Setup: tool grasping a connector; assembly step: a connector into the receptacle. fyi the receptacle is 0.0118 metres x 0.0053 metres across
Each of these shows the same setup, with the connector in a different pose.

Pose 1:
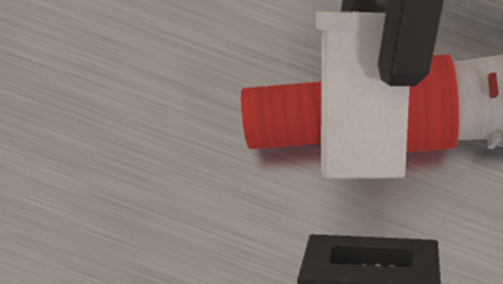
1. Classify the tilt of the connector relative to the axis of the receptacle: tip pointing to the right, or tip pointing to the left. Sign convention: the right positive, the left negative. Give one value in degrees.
0

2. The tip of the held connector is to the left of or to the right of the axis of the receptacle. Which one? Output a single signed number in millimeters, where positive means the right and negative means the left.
-1

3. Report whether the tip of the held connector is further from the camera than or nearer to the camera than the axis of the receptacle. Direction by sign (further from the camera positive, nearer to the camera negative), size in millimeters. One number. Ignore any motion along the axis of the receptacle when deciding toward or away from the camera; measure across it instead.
+1

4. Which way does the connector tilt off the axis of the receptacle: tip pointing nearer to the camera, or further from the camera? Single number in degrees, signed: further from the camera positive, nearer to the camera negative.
-8

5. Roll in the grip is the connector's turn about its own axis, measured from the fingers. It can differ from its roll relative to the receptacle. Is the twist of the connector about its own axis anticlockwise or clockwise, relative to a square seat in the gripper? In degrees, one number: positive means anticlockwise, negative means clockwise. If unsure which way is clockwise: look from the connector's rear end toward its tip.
-19

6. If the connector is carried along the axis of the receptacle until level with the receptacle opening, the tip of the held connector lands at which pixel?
[361, 251]

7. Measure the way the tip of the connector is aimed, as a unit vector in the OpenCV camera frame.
[-0.03, 0.94, 0.34]

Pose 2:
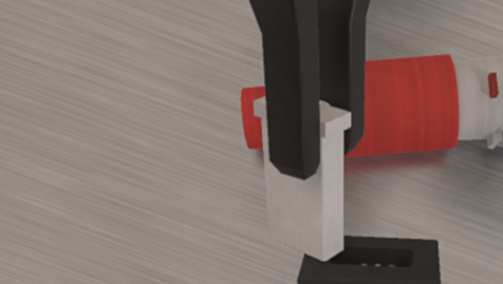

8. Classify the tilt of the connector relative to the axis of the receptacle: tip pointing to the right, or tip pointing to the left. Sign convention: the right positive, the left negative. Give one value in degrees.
0

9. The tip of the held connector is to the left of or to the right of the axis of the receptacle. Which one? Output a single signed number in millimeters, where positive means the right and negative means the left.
-9

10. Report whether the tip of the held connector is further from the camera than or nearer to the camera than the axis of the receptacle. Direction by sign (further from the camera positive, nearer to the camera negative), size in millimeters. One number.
+3

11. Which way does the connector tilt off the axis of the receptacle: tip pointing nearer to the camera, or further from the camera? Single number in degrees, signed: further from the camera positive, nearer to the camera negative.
+3

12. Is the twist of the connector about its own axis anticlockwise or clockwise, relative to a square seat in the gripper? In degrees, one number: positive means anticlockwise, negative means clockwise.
-6

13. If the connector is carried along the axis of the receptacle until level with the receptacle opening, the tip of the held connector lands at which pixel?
[305, 246]

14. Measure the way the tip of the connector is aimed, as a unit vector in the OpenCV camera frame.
[-0.02, 0.85, 0.52]

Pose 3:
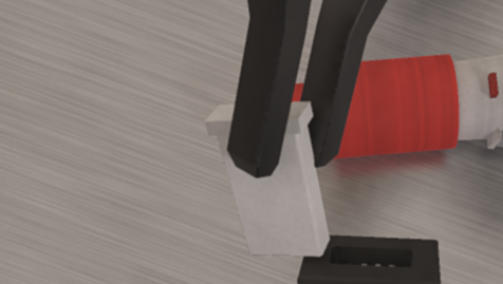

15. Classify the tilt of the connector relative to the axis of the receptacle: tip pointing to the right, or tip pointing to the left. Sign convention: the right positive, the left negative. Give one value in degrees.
+9

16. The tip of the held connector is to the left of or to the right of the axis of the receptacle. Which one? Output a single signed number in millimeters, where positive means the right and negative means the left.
-12

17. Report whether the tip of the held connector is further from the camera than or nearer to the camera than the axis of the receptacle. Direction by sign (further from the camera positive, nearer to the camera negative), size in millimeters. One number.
+1

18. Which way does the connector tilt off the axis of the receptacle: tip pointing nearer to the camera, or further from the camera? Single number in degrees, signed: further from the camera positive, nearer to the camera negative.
+6

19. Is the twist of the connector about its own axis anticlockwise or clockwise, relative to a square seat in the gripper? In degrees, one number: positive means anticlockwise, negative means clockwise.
+24

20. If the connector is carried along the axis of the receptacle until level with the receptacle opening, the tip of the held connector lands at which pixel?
[289, 254]

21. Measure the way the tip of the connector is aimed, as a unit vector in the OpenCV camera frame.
[0.13, 0.82, 0.56]

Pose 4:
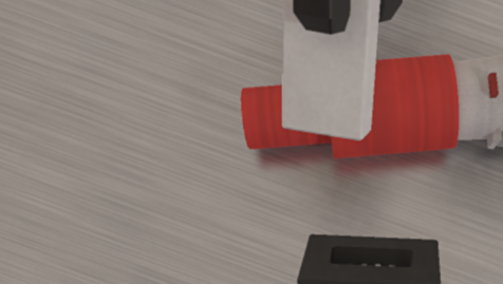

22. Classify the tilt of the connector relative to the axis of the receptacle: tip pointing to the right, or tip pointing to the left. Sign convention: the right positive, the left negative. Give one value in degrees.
-3

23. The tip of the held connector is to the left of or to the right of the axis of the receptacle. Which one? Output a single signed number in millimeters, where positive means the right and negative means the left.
-6

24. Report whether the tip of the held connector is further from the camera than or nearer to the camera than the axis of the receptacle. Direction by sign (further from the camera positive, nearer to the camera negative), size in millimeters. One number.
+1

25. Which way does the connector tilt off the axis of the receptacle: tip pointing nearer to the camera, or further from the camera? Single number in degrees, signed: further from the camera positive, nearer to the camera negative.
0

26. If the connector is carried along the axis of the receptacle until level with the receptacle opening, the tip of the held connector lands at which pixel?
[327, 254]

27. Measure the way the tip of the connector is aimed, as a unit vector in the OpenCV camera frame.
[-0.07, 0.88, 0.47]

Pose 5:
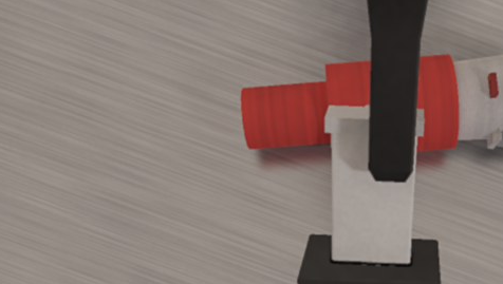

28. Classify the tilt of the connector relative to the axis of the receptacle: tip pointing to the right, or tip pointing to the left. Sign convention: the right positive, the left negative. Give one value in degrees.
0

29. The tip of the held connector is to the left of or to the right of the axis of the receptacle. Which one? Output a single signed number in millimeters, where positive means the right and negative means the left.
0

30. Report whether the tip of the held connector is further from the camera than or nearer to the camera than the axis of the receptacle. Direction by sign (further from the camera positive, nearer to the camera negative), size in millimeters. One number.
0

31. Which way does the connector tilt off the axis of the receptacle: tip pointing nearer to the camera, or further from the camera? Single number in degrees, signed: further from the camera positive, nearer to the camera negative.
0

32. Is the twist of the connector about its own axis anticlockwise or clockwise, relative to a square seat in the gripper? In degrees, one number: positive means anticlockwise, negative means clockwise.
0

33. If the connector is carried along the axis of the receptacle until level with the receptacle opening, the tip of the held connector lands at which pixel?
[371, 256]

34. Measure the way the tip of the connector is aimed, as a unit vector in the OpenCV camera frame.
[-0.02, 0.88, 0.47]

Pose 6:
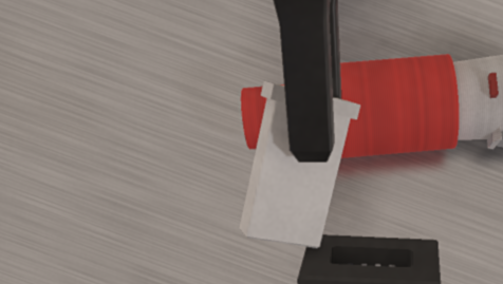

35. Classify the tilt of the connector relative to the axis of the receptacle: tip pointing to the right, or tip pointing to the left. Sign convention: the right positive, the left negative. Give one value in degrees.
-14

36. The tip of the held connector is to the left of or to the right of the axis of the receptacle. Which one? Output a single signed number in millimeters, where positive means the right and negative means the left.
-13

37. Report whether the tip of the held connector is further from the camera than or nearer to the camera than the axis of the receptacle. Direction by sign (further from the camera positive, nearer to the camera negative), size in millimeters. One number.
+2

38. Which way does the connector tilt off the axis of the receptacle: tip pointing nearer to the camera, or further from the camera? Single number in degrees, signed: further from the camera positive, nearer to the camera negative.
-15

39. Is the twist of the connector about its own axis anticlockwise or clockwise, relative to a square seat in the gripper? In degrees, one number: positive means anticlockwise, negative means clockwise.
+22

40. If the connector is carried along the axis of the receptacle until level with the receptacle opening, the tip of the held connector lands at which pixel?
[279, 251]

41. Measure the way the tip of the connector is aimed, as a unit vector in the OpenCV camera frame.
[-0.24, 0.95, 0.21]

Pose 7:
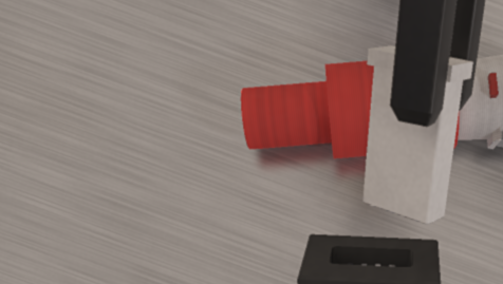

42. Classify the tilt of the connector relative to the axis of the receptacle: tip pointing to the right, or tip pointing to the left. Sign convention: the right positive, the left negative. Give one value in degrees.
-3

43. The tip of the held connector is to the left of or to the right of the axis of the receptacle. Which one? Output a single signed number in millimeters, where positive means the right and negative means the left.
+4

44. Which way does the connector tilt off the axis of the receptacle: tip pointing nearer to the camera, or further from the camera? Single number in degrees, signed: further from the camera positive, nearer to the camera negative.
-4

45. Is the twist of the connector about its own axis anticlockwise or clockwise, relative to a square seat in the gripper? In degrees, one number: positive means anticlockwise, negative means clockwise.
-10

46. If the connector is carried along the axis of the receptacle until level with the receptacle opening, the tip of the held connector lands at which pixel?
[400, 257]

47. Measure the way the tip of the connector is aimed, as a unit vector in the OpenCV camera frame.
[-0.08, 0.91, 0.41]

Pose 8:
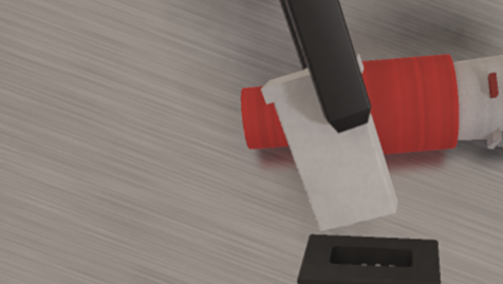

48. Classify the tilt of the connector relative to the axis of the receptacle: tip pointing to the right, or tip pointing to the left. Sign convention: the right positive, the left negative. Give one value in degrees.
+18

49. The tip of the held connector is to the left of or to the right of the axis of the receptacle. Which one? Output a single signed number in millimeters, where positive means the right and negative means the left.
-2

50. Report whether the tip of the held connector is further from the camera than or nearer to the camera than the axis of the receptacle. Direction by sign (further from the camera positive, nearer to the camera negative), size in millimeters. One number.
0

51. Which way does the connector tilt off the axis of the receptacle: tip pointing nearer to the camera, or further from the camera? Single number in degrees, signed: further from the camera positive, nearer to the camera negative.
-4

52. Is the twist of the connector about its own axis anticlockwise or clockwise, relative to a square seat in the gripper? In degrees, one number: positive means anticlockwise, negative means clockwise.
-17

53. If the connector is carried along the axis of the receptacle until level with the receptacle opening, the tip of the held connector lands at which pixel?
[358, 256]

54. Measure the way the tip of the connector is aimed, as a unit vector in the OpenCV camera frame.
[0.29, 0.87, 0.39]
